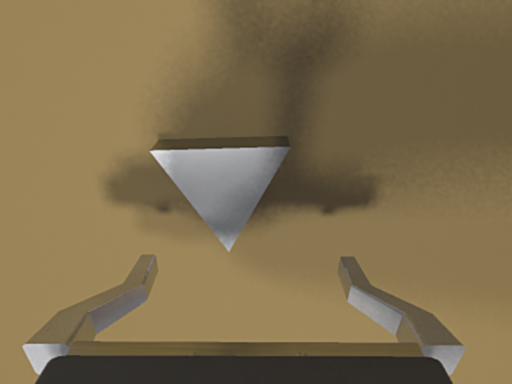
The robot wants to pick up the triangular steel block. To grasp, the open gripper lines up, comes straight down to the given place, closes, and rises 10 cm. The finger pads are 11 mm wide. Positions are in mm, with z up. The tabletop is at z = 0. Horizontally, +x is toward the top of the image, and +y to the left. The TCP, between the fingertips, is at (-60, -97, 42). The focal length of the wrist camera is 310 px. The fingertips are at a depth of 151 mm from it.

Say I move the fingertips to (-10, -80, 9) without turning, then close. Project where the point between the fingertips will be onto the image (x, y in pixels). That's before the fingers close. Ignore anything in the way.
(214, 142)

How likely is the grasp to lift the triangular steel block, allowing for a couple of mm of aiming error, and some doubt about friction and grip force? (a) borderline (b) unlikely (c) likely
c

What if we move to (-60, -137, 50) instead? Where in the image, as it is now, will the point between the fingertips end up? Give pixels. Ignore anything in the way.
(336, 276)
